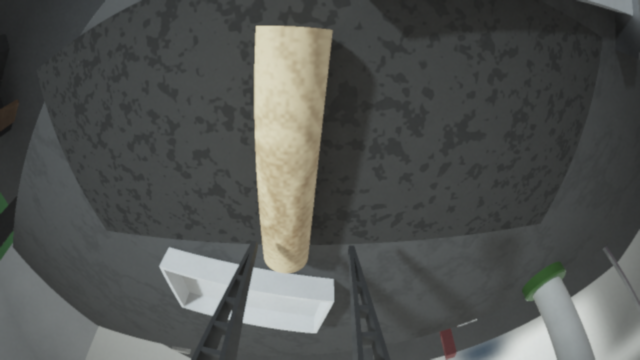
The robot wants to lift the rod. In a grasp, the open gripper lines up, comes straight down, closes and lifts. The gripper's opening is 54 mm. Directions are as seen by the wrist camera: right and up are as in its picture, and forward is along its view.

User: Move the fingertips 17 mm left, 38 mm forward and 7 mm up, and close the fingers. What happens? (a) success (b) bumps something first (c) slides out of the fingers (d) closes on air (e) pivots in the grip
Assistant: a

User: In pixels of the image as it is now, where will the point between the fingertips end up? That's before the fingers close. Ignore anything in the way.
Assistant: [283, 224]

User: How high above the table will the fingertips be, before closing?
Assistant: 12 mm

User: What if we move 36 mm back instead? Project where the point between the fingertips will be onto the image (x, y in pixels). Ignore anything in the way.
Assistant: [296, 268]

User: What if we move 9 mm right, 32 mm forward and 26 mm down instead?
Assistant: [318, 268]
